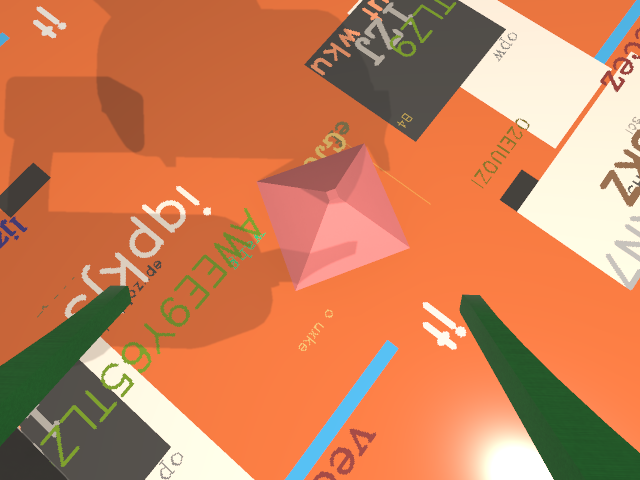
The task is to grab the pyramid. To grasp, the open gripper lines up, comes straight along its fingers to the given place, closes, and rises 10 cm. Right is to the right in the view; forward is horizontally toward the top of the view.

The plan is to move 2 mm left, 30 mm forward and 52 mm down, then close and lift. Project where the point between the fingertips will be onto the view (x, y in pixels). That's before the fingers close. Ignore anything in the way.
(299, 236)

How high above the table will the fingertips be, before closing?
10 mm

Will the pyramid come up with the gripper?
No
